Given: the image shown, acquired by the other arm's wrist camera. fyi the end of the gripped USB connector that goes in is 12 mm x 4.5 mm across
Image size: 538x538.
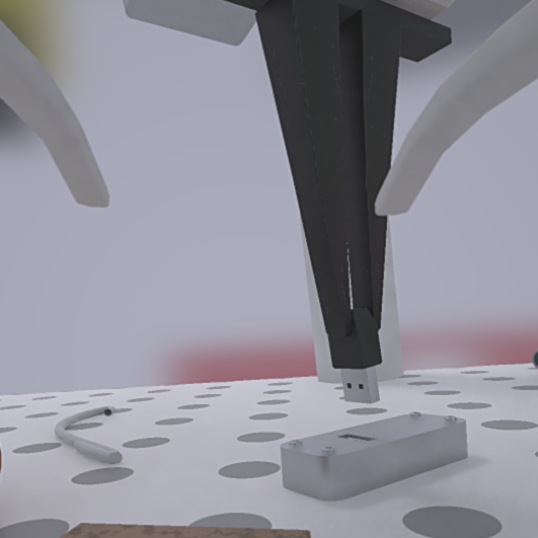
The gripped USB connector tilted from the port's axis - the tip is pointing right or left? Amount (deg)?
right, 5°
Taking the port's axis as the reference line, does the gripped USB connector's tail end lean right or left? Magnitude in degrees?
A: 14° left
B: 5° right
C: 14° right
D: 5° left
D
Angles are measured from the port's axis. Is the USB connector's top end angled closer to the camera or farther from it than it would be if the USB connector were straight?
It's angled closer to the camera.
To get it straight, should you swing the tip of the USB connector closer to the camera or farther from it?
closer
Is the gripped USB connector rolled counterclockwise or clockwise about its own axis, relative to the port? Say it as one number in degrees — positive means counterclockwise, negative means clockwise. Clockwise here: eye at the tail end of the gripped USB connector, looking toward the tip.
-1
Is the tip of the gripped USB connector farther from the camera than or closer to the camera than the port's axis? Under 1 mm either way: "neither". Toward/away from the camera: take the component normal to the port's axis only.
farther
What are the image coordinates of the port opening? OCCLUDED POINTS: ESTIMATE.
(356, 437)
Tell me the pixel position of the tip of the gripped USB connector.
(362, 401)
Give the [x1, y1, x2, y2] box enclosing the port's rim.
[336, 434, 376, 441]
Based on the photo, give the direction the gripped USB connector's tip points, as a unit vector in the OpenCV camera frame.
[0.16, 0.98, 0.11]
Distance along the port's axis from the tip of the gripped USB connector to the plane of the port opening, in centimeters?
1.17 cm
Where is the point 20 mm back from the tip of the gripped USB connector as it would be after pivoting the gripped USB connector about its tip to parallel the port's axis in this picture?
(358, 341)
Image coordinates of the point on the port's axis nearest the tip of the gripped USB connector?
(353, 402)
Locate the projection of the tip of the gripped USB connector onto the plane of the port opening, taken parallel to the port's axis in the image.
(364, 435)
